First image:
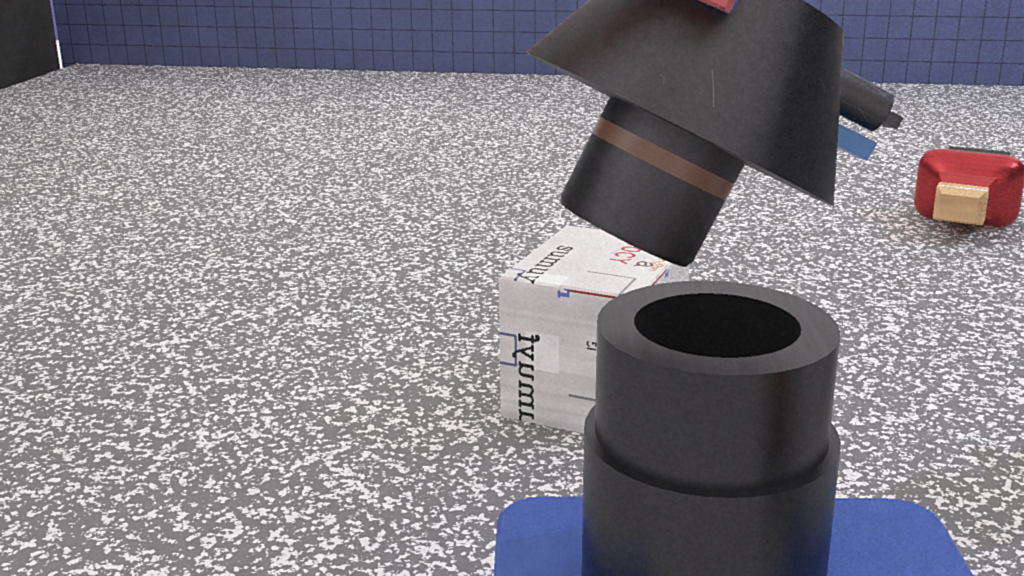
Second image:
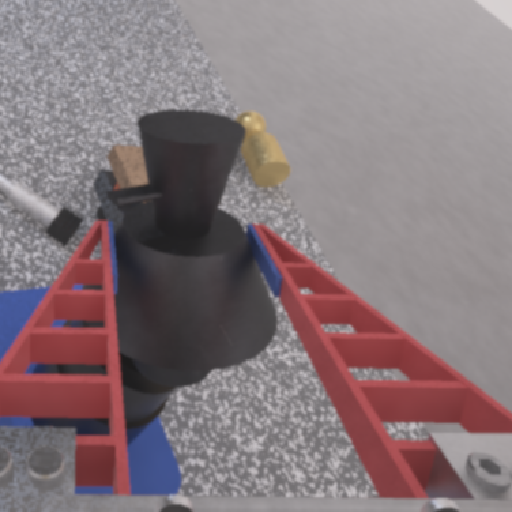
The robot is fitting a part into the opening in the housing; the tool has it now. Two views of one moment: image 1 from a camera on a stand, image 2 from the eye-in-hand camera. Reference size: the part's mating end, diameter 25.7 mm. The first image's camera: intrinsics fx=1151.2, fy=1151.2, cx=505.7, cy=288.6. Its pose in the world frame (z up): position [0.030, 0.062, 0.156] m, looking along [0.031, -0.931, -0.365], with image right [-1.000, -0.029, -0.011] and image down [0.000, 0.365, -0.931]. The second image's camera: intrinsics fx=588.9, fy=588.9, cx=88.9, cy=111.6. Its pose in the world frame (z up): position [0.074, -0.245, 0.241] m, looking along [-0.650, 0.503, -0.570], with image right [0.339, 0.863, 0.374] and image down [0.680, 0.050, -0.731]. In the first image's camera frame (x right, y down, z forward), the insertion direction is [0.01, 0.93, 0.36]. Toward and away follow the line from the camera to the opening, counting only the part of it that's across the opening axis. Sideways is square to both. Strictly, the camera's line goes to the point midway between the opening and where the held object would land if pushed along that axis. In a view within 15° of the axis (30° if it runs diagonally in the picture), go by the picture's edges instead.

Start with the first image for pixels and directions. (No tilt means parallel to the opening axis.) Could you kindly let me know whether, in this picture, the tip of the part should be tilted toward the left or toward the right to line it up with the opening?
The tip should be tilted toward the right.
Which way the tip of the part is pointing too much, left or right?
It points too much to the left.
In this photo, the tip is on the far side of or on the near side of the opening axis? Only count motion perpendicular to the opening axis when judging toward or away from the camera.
far side
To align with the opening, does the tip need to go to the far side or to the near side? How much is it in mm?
near side, 1 mm
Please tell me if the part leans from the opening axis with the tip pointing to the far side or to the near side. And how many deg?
near side, 14°
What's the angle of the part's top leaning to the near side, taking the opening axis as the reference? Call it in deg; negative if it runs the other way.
-14
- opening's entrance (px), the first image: [716, 323]
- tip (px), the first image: [623, 234]
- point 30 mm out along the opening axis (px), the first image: [726, 156]
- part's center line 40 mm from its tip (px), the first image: [733, 22]
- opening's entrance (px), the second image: [138, 332]
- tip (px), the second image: [171, 357]
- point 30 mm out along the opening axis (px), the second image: [178, 283]
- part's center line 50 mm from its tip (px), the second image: [183, 211]
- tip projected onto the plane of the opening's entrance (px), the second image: [150, 381]
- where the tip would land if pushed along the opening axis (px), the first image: [621, 315]
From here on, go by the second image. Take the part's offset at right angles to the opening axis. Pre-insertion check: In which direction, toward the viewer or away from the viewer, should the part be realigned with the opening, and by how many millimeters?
Away from the viewer, 11 mm
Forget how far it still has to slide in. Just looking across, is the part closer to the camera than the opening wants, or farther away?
closer
